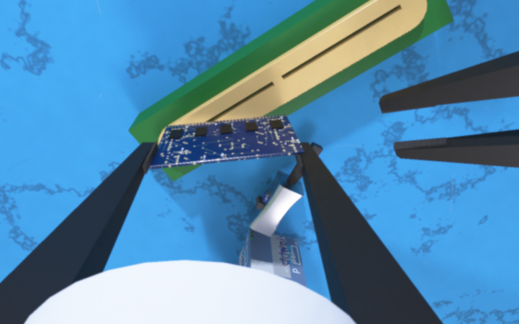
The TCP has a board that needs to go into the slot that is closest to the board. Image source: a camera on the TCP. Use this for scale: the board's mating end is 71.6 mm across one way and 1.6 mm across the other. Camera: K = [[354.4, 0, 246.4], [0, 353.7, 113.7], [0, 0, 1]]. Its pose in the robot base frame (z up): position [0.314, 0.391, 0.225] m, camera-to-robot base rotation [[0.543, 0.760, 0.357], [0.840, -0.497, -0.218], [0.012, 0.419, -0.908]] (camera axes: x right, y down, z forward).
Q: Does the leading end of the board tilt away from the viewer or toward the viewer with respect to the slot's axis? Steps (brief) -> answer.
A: Leading end at [226, 121]
50 mm back along its center line: [227, 158]
If it were straight, that would be at [222, 167]
The difference has a component of 8.9 px toward the viewer
At about 1.81 px/mm, that's 8.9 / 1.81 = 4.9 mm
Its tail end leans asin(4.9 / 50) = 6° that way, so its leading end points away from the viewer
Answer: Away
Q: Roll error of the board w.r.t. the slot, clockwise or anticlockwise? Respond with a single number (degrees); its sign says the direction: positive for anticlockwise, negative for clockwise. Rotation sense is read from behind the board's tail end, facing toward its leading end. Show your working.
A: Across its leading end, its midline runs from [169, 126] to [283, 115]
Matched to the slot, that would run from [180, 150] to [275, 90]
So it's rolled about 28° clockwise
Answer: -28
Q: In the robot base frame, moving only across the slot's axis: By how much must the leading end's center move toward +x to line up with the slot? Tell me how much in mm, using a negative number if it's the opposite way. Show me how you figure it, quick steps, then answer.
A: Move to the right ≈ -3.4 mm, along [0.64, 0.77, 0.00]
Move away from the viewer ≈ -2.9 mm, along [0.77, -0.64, 0.00]
x: -3.4 × 0.64 + -2.9 × 0.77 = -4.4 mm
Answer: -4.4
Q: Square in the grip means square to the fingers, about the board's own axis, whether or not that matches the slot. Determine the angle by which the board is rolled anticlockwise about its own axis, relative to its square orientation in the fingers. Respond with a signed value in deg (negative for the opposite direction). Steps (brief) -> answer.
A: Across its leading end, its midline runs from [169, 126] to [283, 115]
Square in the fingers, that would run from [168, 122] to [283, 120]
So it's rolled about 5° anticlockwise
Answer: 5
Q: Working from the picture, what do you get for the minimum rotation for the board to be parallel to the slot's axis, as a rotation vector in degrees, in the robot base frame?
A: [5, 3, 0]
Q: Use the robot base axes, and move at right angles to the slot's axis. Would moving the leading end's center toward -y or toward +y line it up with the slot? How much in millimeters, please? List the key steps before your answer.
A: Move to the right ≈ -3.4 mm, along [0.64, 0.77, 0.00]
Move away from the viewer ≈ -2.9 mm, along [0.77, -0.64, 0.00]
y: -3.4 × 0.77 + -2.9 × -0.64 = -0.8 mm
Answer: -y, 0.8 mm
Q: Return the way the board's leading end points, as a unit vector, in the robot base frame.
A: [0.05, -0.09, -0.99]
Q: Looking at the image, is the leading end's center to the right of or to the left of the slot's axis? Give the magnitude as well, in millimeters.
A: Right, 3.4 mm
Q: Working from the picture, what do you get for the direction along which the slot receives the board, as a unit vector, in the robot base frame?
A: [0.00, 0.00, -1.00]
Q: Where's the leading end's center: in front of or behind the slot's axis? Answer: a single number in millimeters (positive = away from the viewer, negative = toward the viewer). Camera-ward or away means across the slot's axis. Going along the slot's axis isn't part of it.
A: 2.9
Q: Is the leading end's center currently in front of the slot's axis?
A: No
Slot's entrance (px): [221, 114]
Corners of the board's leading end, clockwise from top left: [169, 125], [283, 114], [283, 117], [169, 128]
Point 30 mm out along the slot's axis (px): [218, 138]
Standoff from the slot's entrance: 2.2 mm
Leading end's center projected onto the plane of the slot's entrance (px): [226, 119]
